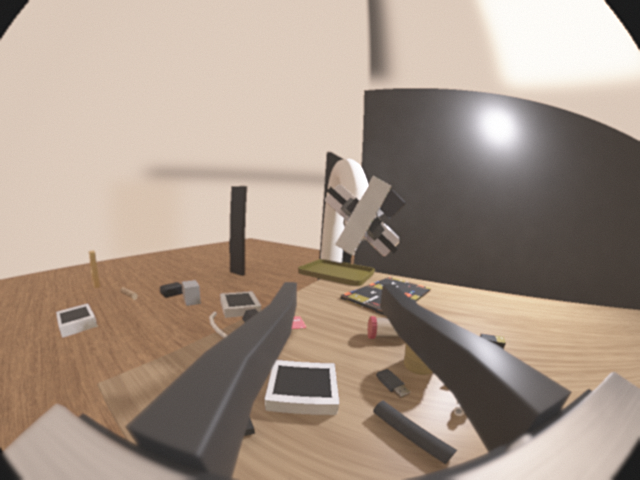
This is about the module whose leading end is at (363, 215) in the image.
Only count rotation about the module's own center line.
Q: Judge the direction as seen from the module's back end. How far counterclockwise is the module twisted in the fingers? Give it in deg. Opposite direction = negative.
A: -13
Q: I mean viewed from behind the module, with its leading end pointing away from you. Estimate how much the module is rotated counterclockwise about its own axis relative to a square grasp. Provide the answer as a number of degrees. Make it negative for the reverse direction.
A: -13
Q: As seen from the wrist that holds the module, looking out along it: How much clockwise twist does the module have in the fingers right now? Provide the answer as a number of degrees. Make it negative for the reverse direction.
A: 13
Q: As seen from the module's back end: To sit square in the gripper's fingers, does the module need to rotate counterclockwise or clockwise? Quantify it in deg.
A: 13° counterclockwise
